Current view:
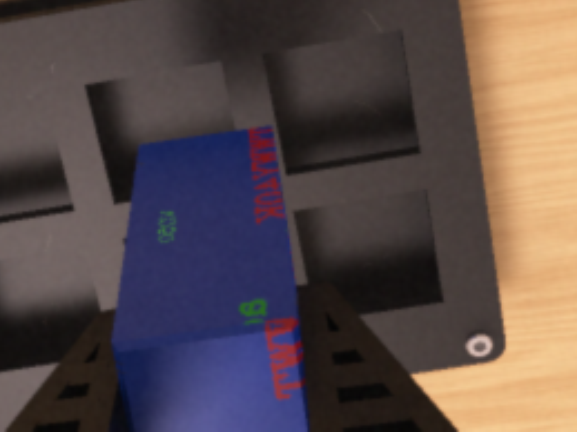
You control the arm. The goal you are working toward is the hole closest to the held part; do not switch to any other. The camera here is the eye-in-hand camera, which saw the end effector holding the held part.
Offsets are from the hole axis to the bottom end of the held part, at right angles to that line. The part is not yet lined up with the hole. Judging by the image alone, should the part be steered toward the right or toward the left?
Toward the left
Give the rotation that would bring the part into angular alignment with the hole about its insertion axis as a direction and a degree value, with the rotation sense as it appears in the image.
anticlockwise 2 deg
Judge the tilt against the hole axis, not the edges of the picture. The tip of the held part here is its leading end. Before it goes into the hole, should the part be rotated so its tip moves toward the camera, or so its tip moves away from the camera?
It should be rotated so its tip moves toward the camera.
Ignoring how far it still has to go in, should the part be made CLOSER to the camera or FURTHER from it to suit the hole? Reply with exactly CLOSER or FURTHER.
FURTHER
